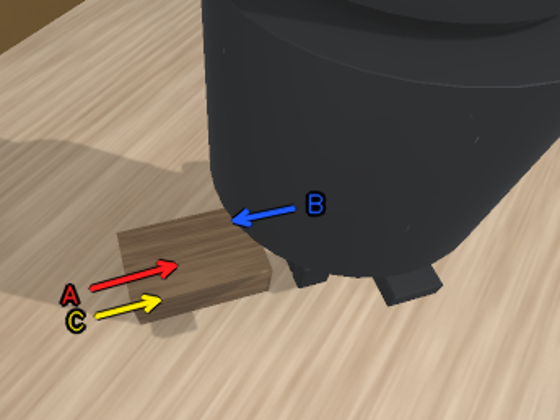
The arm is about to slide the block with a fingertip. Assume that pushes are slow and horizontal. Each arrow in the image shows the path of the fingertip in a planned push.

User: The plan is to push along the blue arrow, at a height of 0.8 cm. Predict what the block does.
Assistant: It slides, and turns counterclockwise by about 5° (seen from above).
